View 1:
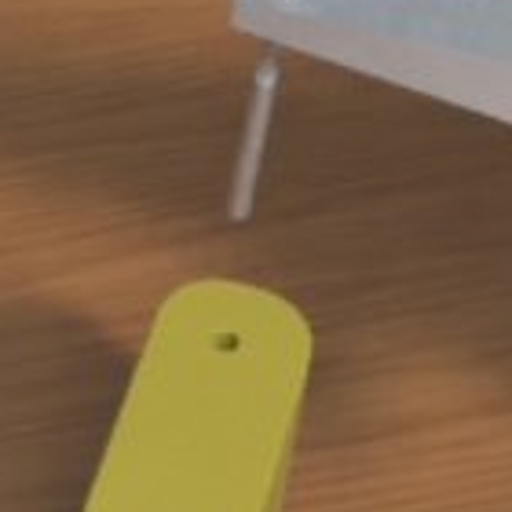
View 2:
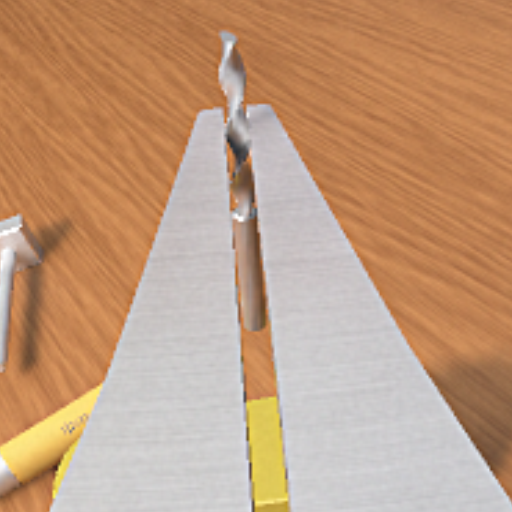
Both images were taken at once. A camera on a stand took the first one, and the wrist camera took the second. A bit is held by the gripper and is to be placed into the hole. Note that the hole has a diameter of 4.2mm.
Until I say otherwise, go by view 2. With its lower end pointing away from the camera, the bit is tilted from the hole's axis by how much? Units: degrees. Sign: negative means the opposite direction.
6.5

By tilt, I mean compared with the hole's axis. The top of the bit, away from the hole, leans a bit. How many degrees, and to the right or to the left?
14.8° to the right

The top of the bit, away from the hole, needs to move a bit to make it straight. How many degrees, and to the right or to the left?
14.8° to the left

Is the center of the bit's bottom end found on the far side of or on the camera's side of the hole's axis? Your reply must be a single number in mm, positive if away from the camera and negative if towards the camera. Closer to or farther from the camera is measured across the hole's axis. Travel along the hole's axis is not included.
1

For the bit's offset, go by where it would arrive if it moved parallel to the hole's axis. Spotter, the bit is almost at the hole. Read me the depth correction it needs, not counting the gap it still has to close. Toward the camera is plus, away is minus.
+1 mm

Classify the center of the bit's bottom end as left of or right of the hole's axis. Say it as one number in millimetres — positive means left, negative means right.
0

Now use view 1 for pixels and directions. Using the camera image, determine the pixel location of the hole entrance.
(224, 339)

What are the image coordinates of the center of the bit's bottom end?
(236, 214)

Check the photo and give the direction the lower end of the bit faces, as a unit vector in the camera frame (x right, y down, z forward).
[-0.16, 0.92, 0.36]

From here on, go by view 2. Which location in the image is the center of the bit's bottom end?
(255, 325)

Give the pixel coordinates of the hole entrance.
(312, 435)

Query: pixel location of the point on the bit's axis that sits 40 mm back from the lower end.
(234, 103)

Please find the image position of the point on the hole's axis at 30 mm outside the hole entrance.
(250, 314)

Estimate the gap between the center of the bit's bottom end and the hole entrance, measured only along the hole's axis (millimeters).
26 mm

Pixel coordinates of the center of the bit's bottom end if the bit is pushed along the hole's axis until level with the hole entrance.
(309, 430)

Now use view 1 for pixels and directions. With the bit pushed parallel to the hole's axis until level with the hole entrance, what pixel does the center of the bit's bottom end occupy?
(215, 340)
